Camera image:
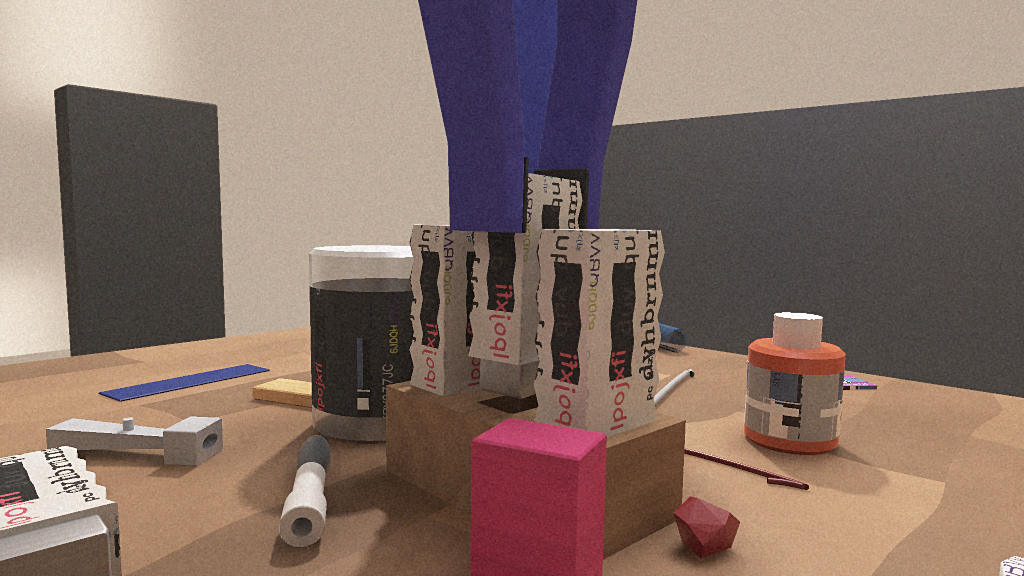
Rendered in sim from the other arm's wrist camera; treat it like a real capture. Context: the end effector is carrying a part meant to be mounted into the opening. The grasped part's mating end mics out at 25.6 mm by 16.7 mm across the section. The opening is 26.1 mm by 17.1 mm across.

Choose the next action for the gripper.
Turn the part 11 deg clockwise, as seen from its tail end. Then guide it straight in.
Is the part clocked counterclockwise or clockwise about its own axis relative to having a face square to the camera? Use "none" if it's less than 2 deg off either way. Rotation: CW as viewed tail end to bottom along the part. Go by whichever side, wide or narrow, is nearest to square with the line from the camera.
Clockwise
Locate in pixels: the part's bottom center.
(522, 387)
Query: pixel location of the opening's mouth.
(523, 400)
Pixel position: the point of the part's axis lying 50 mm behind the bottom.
(528, 233)
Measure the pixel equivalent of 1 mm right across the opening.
3.1
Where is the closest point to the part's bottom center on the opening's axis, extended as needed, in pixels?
(523, 387)
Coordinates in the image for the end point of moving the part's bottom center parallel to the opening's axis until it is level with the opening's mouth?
(522, 400)
